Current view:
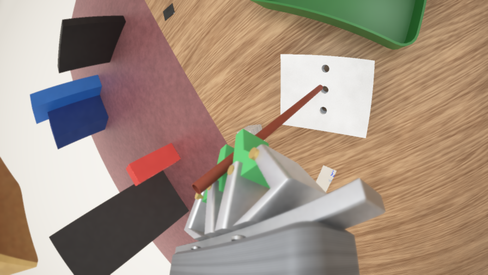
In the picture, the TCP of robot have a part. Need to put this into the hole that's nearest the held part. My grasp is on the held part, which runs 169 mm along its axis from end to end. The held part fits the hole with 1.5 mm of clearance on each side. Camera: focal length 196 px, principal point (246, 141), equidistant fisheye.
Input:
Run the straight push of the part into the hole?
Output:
No. Tilt the part's rear end 8° right and 9° toward the top of the picture, pivoting on its tip. Shift the part 0.4 cm right and 0.3 cm toward the bottom of the picture. Then push it straight in.
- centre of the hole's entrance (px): (324, 89)
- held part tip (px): (320, 87)
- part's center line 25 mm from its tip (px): (312, 93)
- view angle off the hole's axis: 10°
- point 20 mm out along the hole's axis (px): (321, 92)
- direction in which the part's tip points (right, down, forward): [0.60, -0.47, 0.65]
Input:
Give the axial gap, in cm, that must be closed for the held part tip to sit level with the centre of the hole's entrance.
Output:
Can't tell exactly from nearly end-on: about 0.2 to 2.6 cm. A side view would settle it.
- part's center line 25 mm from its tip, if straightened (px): (316, 89)
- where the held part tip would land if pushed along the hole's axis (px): (321, 86)
